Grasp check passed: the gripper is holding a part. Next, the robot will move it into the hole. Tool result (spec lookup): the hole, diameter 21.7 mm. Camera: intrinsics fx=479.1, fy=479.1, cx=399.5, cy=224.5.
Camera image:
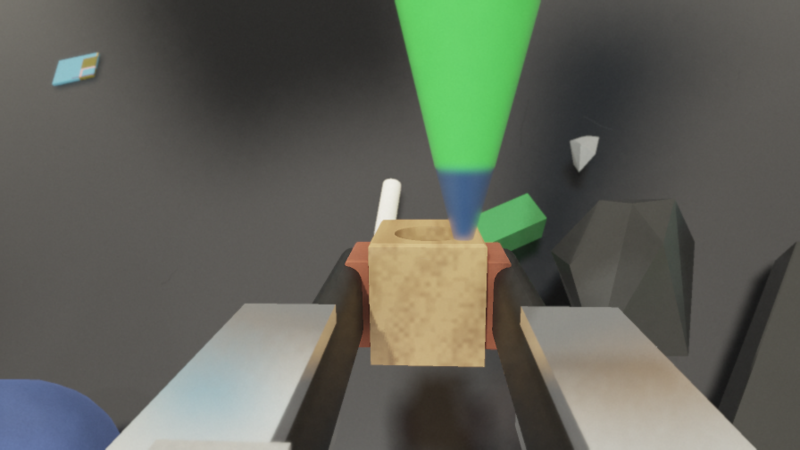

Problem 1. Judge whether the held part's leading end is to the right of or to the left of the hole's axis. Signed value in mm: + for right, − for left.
4.0

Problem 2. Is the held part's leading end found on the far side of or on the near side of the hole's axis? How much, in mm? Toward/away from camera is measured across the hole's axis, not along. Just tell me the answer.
near side, 105.9 mm

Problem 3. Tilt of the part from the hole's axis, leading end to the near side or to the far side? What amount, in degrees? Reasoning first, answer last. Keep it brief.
If it were straight, the part would be seen about 77° from end-on
It's seen about 77° from end-on
Its back end leans 77 - 77 = 0°
Final answer: 0°
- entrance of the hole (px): (430, 233)
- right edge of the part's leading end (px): (472, 238)
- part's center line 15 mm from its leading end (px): (466, 29)
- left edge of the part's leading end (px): (454, 238)
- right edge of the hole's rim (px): (466, 233)
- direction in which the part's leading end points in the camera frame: [0.01, 0.98, 0.19]
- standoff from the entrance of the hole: 22.3 mm
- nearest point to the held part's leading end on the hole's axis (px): (430, 158)
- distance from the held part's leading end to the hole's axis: 106.0 mm
